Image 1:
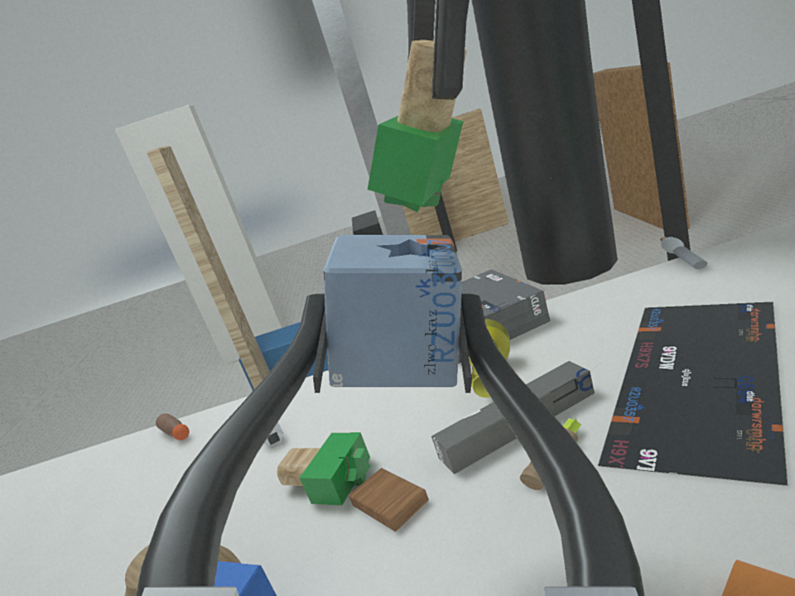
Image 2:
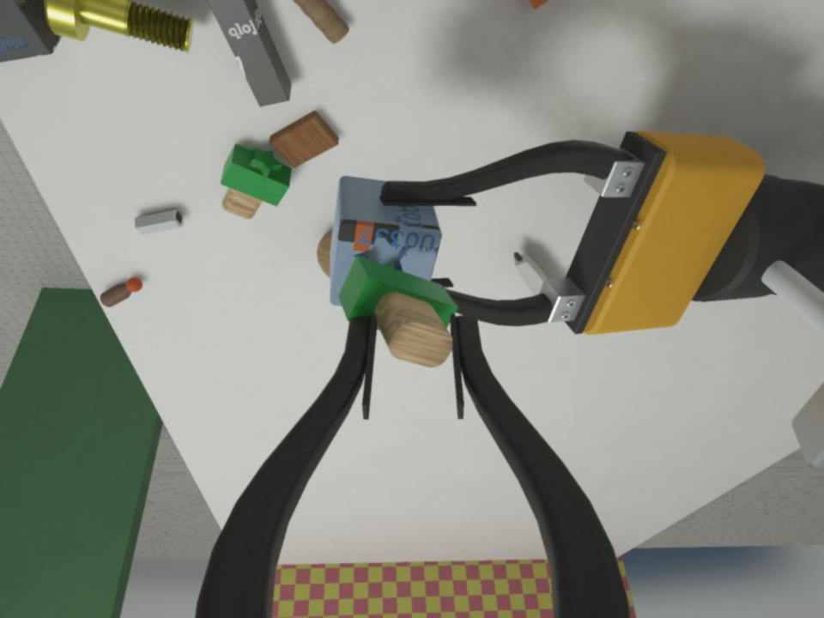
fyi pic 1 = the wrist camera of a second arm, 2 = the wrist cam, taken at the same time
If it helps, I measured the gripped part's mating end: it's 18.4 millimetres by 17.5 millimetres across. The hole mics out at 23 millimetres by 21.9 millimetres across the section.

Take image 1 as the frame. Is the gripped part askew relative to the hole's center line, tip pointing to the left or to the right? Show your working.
Tip at [407, 201]
30 mm back along its center line: [428, 105]
If it were straight, that would be at [408, 101]
The difference has a component of 19.4 px to the right
At about 3.38 px/mm, that's 19.4 / 3.38 = 5.7 mm
Its rear end leans asin(5.7 / 30) = 11° that way, so its tip points to the left
Answer: Left
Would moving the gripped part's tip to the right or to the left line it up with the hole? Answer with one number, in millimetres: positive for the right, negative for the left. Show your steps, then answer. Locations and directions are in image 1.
Tip at [407, 201], hole at [410, 248]
Gap along the axis ≈ 15.8 mm
Pushed straight in, it lands at [407, 249]
Its miss has a component of 2.6 px to the left
Scale that way ≈ 3.04 px/mm
Offset = 2.6 / 3.04 = 0.9 mm
Answer: 0.9
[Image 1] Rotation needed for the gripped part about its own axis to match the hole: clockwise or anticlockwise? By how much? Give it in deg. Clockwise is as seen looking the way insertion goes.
Anticlockwise, 17°
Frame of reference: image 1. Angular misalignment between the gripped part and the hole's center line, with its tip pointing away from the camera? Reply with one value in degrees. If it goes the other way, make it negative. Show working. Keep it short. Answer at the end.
If it were straight, the gripped part would be seen about 79° from end-on
It's seen about 71° from end-on
Its rear end leans 79 - 71 = 8° nearer to the camera, so its tip points further from the camera
Answer: 8
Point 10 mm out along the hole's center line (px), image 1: [410, 218]
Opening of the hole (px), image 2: [383, 258]
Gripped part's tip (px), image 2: [386, 283]
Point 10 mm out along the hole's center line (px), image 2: [385, 272]
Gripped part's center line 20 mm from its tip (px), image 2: [400, 307]
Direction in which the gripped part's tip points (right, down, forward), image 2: [-0.27, -0.45, 0.85]
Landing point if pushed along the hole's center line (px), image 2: [384, 260]
